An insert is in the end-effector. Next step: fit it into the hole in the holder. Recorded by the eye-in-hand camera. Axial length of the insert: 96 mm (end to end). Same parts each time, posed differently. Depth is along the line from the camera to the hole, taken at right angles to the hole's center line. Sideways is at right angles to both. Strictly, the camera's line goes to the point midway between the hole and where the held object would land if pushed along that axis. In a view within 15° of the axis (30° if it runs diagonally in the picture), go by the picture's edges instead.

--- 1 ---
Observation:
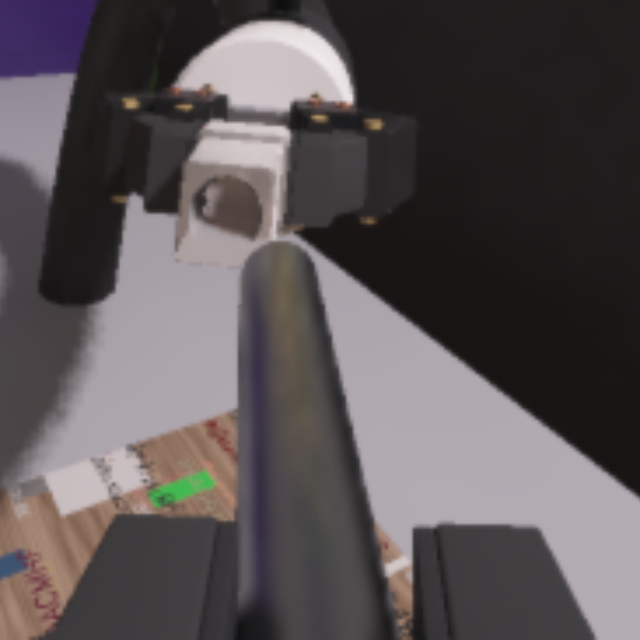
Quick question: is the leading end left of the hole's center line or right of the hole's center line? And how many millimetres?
14 mm right
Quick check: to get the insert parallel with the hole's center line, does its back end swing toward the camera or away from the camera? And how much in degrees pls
2° away

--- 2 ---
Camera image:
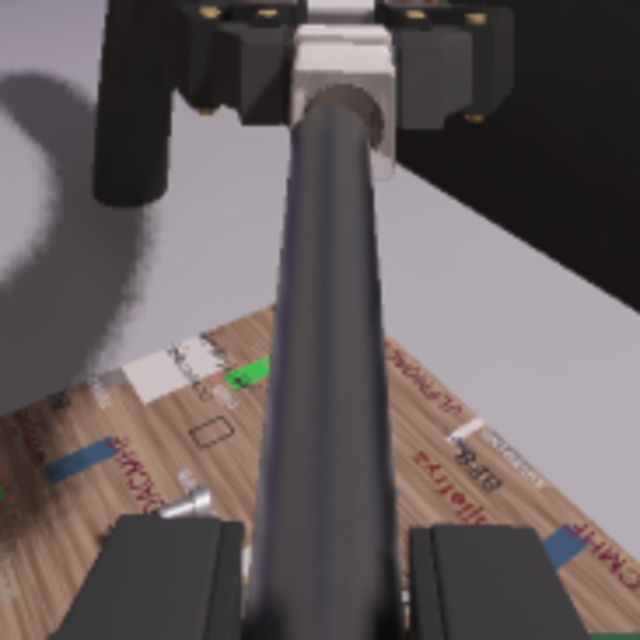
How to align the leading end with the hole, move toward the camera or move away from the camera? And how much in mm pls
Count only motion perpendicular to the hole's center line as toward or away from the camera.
1 mm away
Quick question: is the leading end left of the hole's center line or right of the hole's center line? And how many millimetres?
2 mm left
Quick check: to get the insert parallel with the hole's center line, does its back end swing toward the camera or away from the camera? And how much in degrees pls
12° toward

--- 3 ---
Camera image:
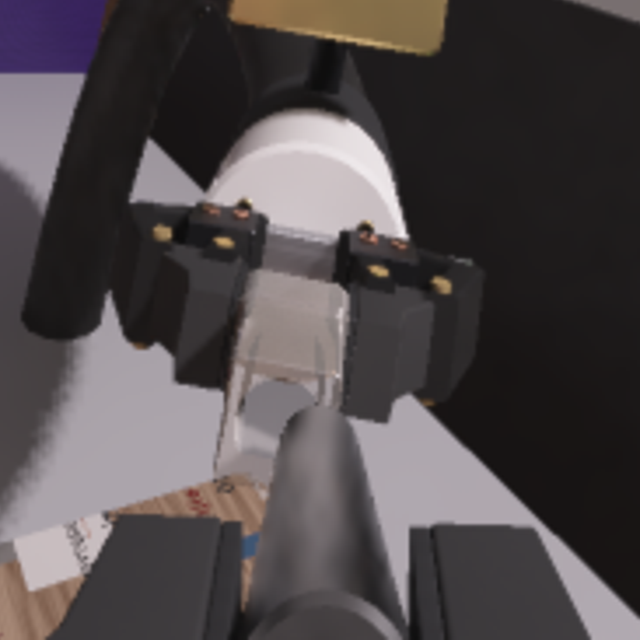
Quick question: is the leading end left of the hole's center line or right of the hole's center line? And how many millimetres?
7 mm right
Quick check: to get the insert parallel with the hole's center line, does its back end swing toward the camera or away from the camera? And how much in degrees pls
19° away

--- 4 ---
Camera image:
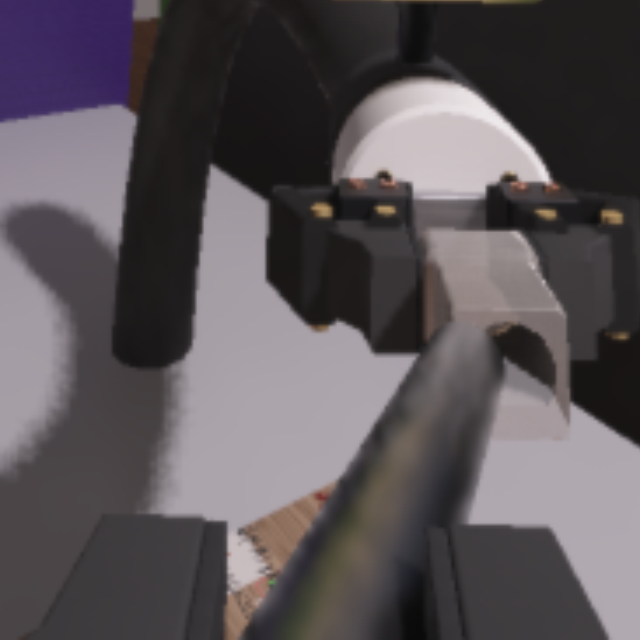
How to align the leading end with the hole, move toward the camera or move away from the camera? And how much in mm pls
5 mm away
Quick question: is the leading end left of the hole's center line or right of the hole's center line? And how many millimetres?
7 mm left
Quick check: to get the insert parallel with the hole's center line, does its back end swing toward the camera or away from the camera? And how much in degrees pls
14° away

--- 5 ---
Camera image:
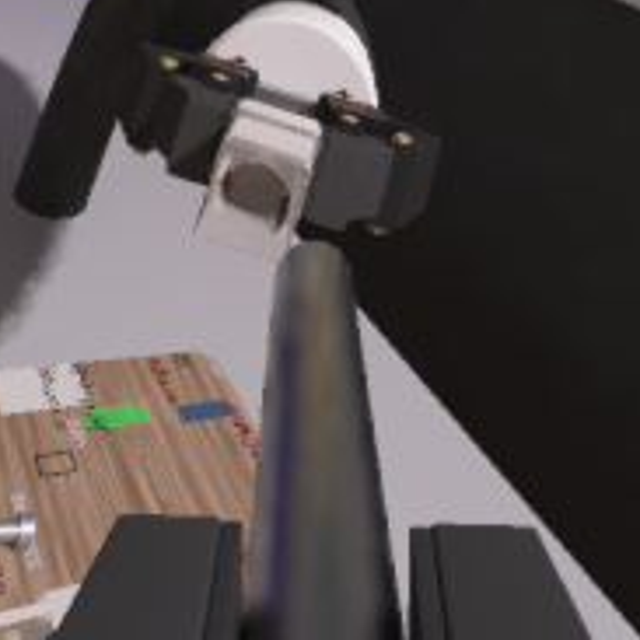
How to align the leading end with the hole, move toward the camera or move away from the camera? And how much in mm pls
2 mm toward
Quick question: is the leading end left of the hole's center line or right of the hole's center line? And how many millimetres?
15 mm right
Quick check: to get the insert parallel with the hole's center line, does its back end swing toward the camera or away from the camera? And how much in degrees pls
2° away

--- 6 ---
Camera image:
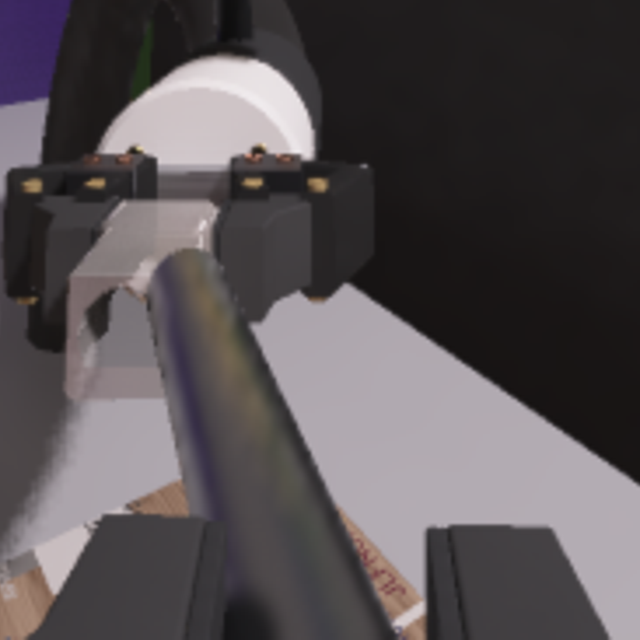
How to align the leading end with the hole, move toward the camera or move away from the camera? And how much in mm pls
13 mm away
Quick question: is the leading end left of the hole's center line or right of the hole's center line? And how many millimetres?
6 mm right
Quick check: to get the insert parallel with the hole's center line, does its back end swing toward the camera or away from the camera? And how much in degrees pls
9° away

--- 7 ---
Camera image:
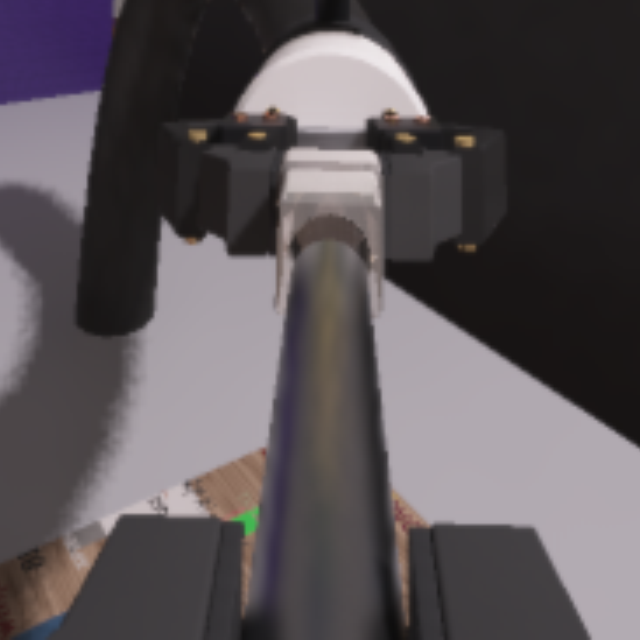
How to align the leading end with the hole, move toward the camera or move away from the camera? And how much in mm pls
0 mm
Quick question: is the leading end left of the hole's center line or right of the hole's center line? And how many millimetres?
0 mm
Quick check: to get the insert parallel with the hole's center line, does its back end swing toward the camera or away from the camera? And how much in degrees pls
0°
